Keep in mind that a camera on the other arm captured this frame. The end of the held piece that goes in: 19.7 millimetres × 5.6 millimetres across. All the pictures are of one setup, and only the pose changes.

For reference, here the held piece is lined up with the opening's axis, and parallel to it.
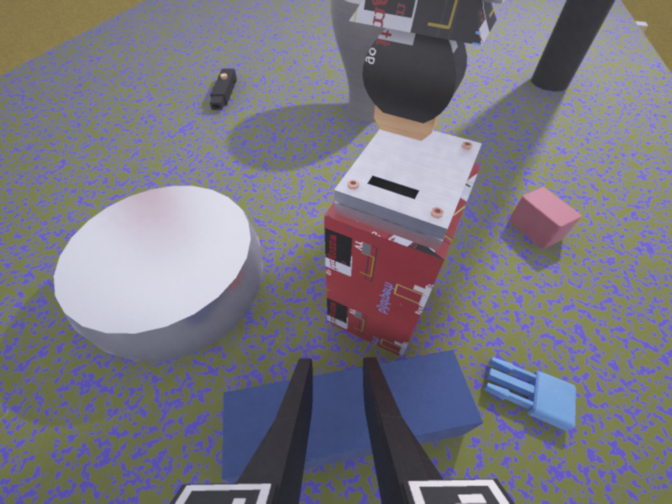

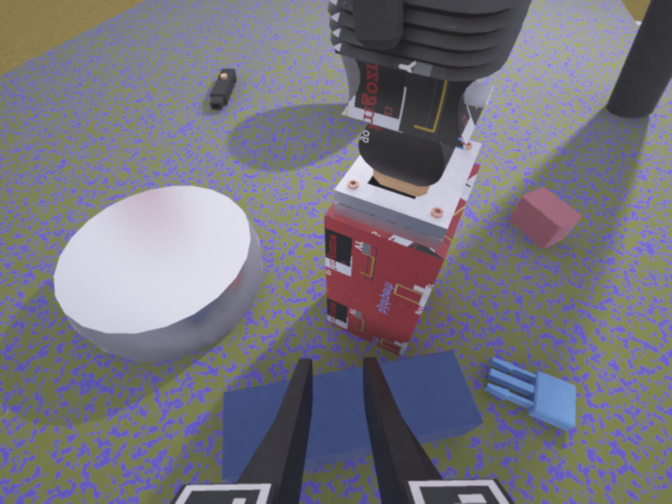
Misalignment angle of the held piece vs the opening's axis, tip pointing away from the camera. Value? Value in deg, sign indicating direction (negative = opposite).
10.2
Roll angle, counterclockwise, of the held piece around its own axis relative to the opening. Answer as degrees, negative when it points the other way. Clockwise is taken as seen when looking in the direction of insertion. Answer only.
-1.0
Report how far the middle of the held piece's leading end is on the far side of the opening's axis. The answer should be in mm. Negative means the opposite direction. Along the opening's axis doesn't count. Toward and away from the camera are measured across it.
-9
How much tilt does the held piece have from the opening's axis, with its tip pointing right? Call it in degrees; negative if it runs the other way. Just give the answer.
2.3

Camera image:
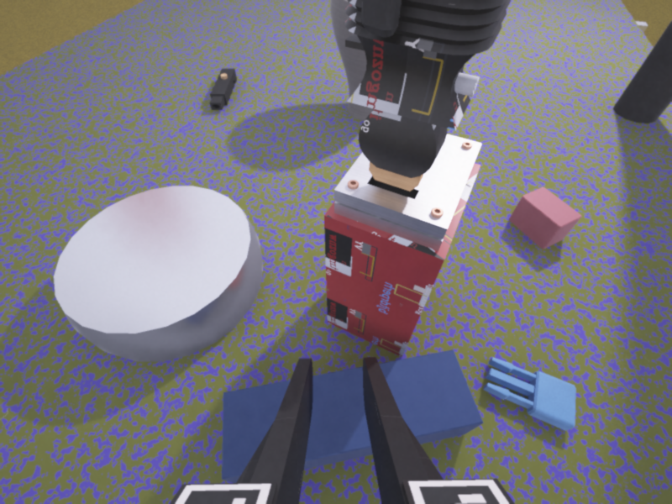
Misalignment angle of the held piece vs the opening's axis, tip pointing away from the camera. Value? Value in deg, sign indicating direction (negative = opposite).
0.3
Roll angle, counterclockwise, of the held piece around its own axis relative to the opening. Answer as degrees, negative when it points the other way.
0.0
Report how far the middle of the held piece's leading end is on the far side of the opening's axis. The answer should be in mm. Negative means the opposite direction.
0
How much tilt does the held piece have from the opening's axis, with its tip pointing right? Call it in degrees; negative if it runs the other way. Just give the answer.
-0.2

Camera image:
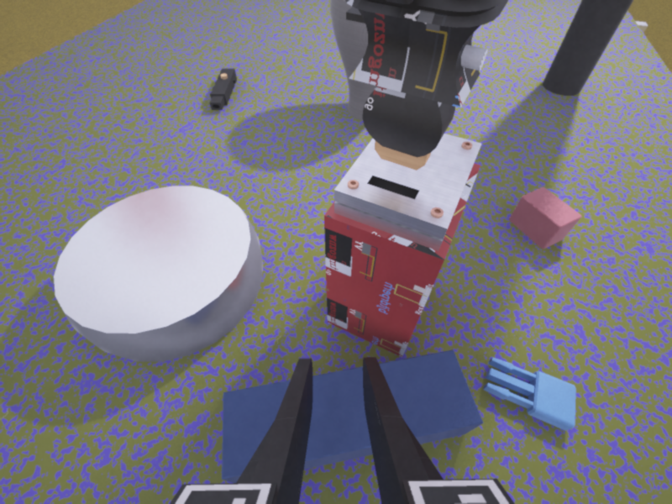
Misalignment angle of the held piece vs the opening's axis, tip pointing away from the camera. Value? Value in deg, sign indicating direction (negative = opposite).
4.8
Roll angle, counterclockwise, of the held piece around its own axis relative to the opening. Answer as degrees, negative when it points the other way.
-2.1
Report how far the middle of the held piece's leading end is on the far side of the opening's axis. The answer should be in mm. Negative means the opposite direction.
4
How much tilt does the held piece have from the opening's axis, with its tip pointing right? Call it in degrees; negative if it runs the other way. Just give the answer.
1.3
